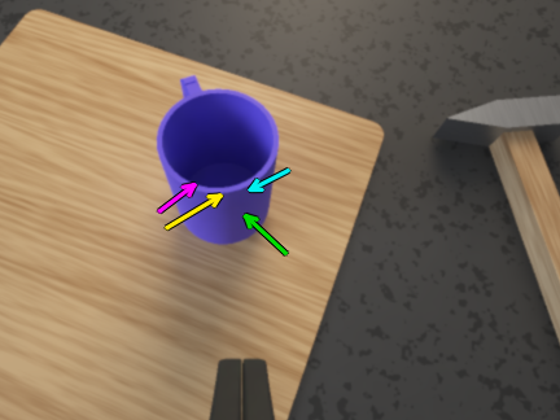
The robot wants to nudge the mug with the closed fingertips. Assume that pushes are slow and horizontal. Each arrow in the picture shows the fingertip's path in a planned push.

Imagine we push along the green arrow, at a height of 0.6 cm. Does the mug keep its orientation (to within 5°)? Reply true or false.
true
